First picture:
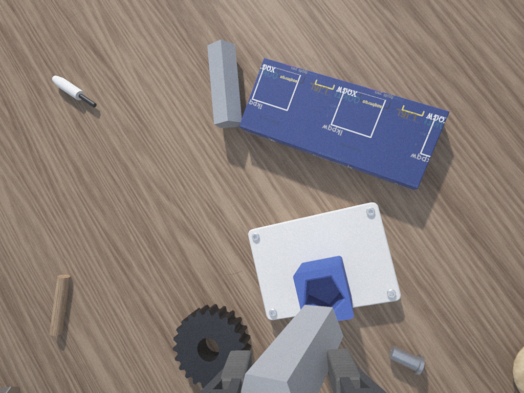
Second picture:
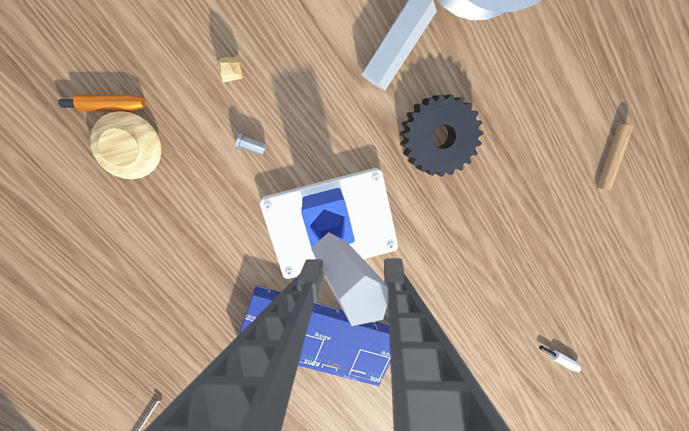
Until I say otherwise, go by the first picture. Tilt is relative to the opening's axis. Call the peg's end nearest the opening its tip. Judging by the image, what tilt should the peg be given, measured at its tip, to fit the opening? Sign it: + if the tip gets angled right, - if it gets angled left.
-10°

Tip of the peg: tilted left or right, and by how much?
Right by 10°

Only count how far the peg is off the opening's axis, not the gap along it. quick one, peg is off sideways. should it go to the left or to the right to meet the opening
to the left

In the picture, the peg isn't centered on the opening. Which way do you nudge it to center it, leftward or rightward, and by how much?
Leftward, 1.4 mm

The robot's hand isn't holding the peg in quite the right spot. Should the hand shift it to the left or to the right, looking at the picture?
It should shift it to the left.

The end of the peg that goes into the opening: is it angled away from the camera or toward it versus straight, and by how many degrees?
Toward the camera, 5°

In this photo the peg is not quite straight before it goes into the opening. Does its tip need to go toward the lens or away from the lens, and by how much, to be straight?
Away from the lens, 5°

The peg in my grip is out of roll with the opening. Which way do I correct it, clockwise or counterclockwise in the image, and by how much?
Counterclockwise, by 11°.

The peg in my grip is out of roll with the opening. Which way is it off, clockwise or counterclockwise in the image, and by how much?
Clockwise, by 11°.

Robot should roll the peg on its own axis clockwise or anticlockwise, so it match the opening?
anticlockwise
